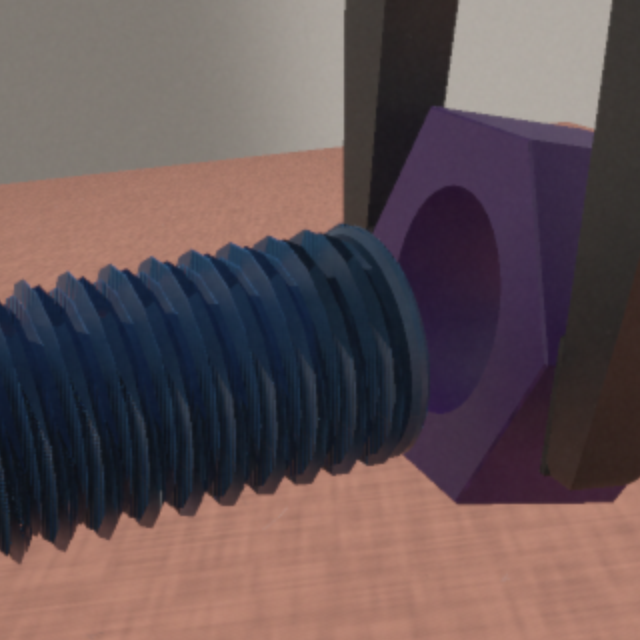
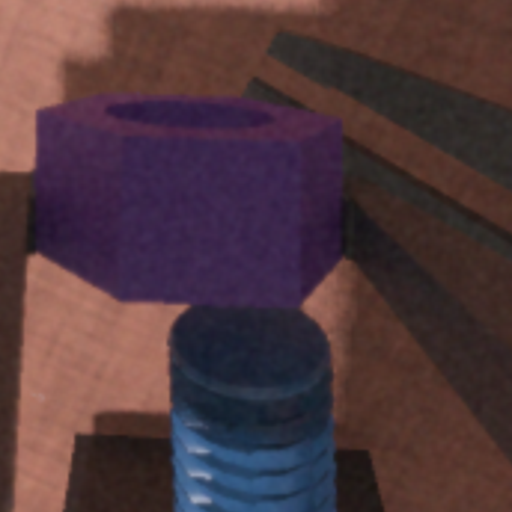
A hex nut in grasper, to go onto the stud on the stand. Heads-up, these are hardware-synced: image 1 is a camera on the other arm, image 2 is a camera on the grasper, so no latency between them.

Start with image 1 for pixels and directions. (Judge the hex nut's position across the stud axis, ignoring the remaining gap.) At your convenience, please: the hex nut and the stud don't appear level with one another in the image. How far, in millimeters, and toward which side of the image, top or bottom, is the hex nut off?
Toward the top, 2.6 mm

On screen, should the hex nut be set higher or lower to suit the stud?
lower

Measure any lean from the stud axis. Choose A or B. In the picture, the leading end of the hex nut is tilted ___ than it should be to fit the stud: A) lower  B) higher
B

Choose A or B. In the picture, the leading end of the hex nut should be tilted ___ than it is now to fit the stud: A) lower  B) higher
A

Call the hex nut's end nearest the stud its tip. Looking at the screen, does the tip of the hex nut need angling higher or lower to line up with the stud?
Lower

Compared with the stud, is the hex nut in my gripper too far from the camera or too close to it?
It's too far from the camera.
